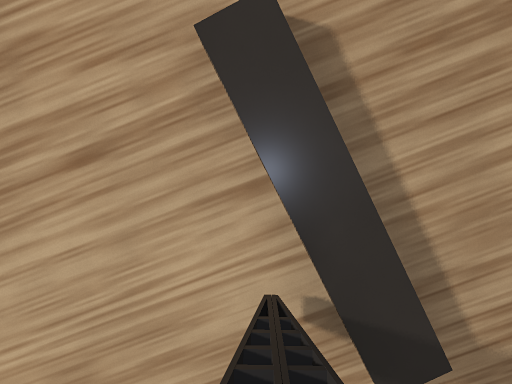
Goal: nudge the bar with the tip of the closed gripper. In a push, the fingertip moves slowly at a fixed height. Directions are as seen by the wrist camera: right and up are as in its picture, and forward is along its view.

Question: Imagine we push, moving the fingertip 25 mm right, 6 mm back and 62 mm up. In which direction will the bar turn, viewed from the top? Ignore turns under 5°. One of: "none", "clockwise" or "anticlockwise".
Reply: none

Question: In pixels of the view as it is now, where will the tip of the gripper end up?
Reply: (317, 198)
